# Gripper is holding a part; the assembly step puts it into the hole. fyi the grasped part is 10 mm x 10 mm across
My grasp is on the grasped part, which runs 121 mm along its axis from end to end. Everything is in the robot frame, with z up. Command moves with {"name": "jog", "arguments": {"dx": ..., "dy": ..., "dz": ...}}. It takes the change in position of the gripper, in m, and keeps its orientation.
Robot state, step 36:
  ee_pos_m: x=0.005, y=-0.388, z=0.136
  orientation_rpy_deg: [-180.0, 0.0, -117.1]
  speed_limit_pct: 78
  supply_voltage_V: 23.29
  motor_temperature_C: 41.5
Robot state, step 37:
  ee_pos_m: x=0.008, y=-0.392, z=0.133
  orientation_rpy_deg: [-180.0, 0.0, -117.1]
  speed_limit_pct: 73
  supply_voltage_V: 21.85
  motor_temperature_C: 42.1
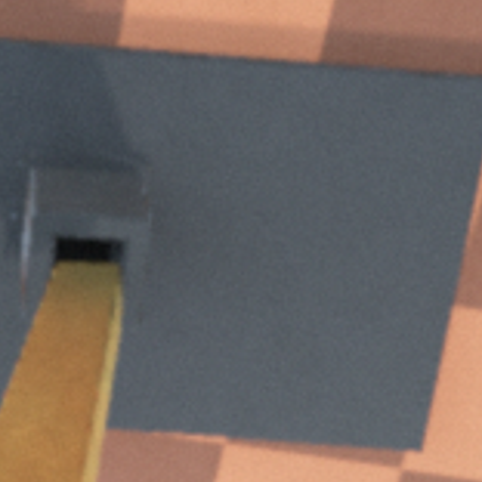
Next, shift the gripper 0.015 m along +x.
{"name": "jog", "arguments": {"dx": 0.015, "dy": 0.000, "dz": 0.000}}
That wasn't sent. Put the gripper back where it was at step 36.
{"name": "jog", "arguments": {"dx": -0.003, "dy": 0.004, "dz": 0.003}}
